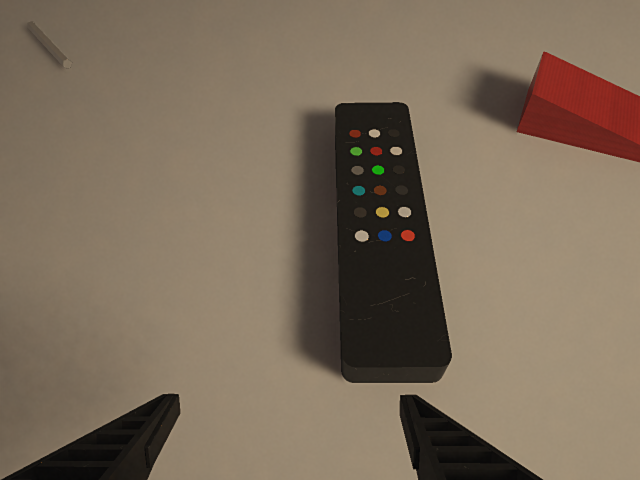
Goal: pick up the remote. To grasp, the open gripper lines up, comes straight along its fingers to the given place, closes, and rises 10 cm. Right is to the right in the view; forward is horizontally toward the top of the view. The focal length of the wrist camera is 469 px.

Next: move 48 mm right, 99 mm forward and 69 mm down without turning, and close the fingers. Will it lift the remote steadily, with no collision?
No

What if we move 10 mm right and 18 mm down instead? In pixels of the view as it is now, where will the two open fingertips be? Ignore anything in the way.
[229, 423] and [425, 424]
